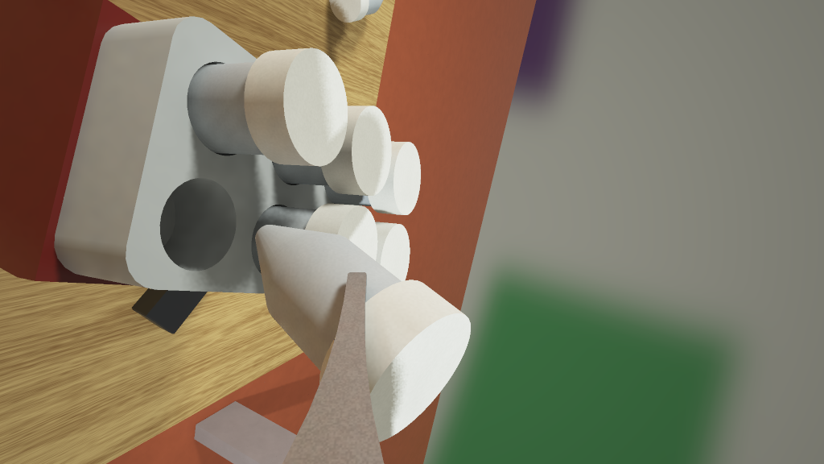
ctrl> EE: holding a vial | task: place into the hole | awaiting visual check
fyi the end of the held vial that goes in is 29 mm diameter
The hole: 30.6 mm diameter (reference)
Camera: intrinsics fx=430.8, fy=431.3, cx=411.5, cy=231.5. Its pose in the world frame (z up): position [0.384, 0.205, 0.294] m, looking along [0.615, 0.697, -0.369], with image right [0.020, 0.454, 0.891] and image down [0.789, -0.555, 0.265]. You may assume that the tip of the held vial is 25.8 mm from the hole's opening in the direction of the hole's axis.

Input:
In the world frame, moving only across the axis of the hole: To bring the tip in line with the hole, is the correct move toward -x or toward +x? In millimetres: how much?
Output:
1 mm -x
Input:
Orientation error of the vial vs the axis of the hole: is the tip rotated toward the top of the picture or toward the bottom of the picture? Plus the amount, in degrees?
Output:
24° up
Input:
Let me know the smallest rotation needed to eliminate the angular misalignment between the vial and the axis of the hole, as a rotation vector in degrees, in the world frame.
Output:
[-26, -10, -2]
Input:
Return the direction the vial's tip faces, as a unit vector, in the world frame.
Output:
[-0.05, 0.33, -0.94]
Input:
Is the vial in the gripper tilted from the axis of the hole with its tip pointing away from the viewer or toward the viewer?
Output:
Away
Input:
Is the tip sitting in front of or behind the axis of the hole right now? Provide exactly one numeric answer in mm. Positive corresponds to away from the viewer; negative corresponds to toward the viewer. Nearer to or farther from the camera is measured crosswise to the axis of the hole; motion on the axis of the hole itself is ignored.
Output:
0
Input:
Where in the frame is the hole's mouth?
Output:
(201, 224)
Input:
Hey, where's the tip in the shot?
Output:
(266, 234)
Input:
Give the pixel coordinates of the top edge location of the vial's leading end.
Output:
(270, 224)
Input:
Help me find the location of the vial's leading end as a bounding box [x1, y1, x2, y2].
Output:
[255, 224, 276, 245]
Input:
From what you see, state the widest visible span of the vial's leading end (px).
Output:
24
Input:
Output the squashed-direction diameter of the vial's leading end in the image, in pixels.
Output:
18
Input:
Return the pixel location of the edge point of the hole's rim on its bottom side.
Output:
(195, 271)
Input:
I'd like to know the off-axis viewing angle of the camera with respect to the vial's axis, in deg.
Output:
43
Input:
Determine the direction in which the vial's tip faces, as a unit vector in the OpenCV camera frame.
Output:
[-0.69, -0.47, 0.54]
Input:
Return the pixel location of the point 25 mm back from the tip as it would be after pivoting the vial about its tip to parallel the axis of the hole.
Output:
(336, 243)
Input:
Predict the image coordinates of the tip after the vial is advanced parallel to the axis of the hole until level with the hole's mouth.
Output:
(202, 227)
